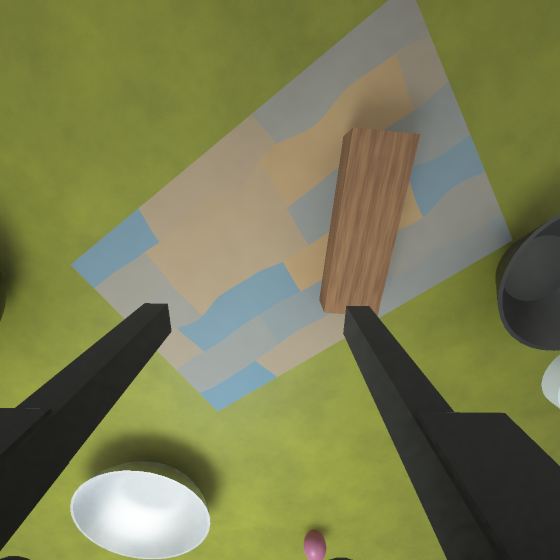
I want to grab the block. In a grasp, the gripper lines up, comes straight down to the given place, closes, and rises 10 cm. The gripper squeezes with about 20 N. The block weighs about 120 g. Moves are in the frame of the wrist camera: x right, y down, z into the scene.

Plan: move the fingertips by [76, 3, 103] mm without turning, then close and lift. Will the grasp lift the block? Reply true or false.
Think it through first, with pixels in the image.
Open fingertips: [303, 303] and [398, 304]
Their height above the table: 20 mm
Way in: clear.
The fingers overlap it by 8 mm from their tips.
Width at the pads: 48 mm
Once gripped, the pads press on it head-on.
Weight: about 120 g
Center of mass: [361, 230], 66 mm horizontally from the middle of where it's gripped
The pads can hold that.
Answer: true

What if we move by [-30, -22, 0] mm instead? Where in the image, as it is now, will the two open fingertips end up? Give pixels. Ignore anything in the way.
[111, 272] and [285, 275]

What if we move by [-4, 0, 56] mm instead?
[199, 305] and [319, 306]
